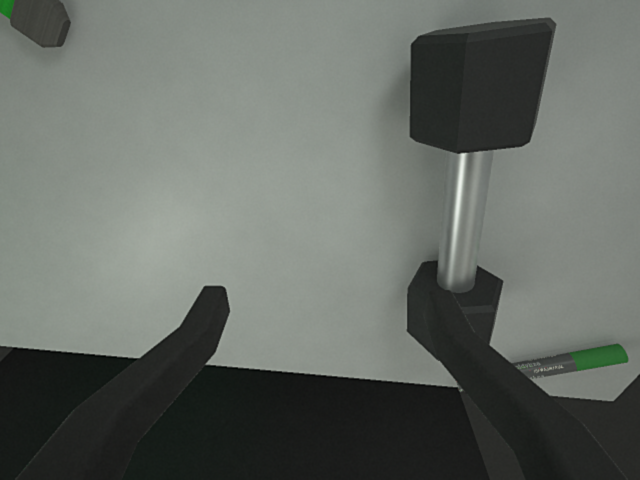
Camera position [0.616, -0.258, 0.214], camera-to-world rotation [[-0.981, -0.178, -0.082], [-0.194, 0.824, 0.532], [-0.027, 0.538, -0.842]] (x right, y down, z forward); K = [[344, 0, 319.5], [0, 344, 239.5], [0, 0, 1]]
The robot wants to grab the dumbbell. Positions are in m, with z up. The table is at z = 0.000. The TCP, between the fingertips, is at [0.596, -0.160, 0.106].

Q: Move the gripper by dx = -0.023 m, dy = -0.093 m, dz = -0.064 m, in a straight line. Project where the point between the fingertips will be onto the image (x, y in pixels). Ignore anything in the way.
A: [421, 56]

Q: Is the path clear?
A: No

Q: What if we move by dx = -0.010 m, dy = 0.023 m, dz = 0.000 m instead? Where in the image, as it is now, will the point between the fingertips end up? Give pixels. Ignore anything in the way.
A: [336, 342]

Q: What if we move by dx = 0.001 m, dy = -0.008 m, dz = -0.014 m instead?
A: [327, 266]

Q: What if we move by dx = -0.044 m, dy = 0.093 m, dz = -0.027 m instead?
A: [365, 390]

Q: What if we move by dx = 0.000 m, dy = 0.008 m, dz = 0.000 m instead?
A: [322, 315]

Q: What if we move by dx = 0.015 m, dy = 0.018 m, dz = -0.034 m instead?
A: [292, 277]

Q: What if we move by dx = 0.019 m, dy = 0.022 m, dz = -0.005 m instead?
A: [276, 322]

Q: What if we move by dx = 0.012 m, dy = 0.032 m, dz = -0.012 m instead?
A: [290, 328]
